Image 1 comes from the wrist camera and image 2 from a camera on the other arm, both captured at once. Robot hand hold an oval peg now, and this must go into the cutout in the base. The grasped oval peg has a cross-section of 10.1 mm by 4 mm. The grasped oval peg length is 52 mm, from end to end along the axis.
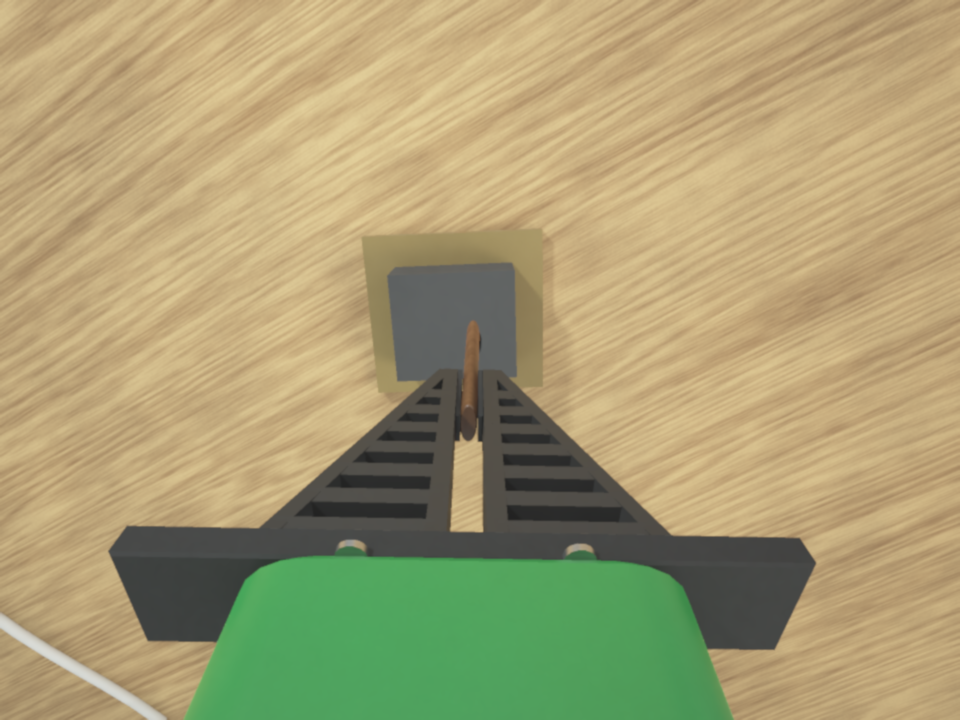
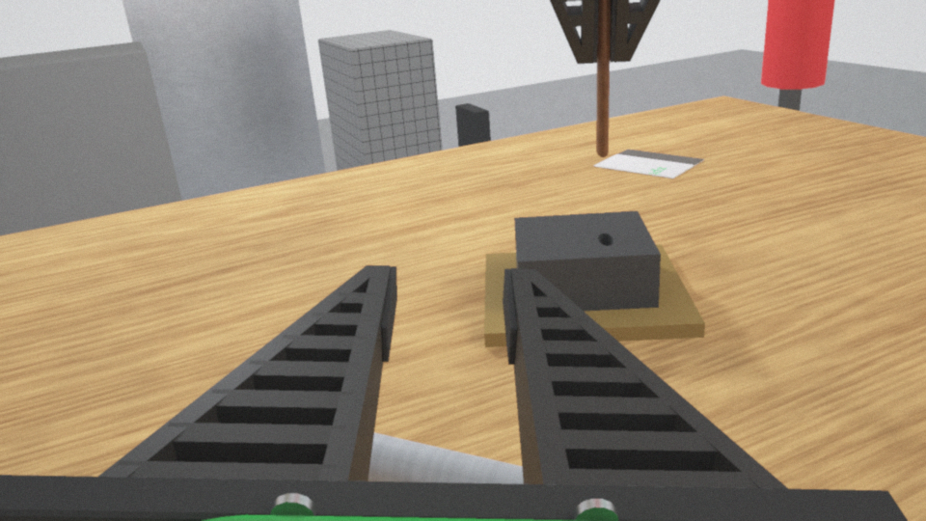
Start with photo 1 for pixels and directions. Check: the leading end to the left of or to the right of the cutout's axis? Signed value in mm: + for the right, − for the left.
-0.8

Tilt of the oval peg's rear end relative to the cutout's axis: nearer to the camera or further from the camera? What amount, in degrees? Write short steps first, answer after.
If it were straight, the oval peg would be seen about 16° from end-on
It's seen about 23° from end-on
Its rear end leans 23 - 16 = 7° further from the camera, so its leading end points nearer to the camera
Answer: 7 degrees further

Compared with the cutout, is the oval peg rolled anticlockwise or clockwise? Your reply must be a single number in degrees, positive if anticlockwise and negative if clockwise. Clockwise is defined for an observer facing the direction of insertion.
-4

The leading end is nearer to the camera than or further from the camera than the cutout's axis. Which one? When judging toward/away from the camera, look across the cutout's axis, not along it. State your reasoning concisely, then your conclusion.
Photo 1: leading end at [473, 334], cutout at [474, 342]
Photo 2: leading end at [602, 151], cutout at [605, 239]
Let g be the gap along the axis, d the offset away from photo 1's camera, and s the offset to the right in photo 1
s ≈ -0.8 mm
In photo 1 it looks -2.2 mm out along the axis: 0.29 g + 0.96 d + 0.01 s = -2.2
In photo 2 it looks 29.4 mm out along the axis: 0.92 g - 0.38 d + 0.02 s = 29.4
Solving: g = 27.6 mm, d = -10.6 mm
Answer: Nearer
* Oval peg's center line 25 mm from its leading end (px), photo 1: [471, 370]
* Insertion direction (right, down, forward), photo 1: [0.00, -0.33, 0.95]
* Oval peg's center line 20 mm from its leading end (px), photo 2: [602, 94]
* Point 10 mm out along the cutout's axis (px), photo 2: [606, 211]
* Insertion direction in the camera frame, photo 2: [0.07, 0.91, 0.40]
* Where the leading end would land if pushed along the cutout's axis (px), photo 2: [602, 228]
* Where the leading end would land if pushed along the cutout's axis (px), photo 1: [474, 314]
